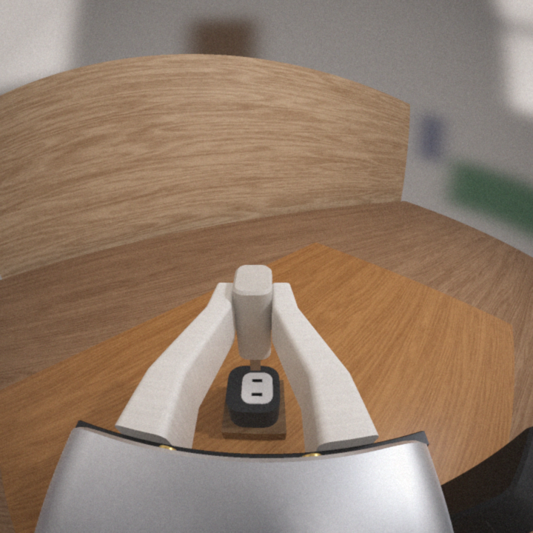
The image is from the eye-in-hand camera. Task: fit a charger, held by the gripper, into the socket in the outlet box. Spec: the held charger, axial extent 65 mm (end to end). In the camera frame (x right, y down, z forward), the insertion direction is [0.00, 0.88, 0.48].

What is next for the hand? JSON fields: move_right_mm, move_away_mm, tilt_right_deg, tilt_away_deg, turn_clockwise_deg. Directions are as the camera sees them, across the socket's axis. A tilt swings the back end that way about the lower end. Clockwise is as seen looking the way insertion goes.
{"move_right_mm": -0.1, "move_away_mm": 0.4, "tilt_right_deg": 0, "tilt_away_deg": 0, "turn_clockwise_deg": 0}

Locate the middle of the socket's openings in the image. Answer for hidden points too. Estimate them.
(257, 387)

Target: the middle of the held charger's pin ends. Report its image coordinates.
(256, 362)

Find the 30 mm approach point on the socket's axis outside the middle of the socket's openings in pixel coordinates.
(255, 363)

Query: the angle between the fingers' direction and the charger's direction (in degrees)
89.1°

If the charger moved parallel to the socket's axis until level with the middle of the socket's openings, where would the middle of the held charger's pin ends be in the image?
(257, 387)

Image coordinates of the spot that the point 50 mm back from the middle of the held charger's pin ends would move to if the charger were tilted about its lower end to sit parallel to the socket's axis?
(253, 301)

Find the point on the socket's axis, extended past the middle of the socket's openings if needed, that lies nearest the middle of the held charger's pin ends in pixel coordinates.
(255, 361)
